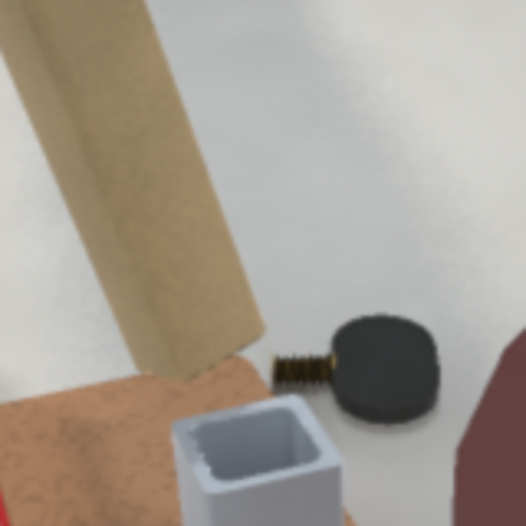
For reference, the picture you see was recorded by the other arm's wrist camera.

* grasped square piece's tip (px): x=202, y=353
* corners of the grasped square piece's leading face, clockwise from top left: x=138, y=372, x=215, y=326, x=267, y=334, x=187, y=383
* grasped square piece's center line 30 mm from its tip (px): x=94, y=83
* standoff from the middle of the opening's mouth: 8.8 mm
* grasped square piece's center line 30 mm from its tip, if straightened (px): x=175, y=76
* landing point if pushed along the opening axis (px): x=208, y=421

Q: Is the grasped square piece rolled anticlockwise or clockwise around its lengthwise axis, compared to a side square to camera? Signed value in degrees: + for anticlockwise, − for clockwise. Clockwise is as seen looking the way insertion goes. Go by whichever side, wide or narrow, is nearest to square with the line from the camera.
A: 25.6

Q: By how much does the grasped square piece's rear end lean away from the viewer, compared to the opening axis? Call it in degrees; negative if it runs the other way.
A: 10.3

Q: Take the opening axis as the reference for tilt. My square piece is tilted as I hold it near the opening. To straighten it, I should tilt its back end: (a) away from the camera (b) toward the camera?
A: b

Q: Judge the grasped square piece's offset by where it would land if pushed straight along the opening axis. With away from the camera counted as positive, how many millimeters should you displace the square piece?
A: -5.3 mm

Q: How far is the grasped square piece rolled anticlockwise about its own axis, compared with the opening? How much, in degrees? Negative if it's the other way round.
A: 19.3

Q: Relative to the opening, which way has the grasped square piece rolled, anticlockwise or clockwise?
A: anticlockwise
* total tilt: 18.9 degrees
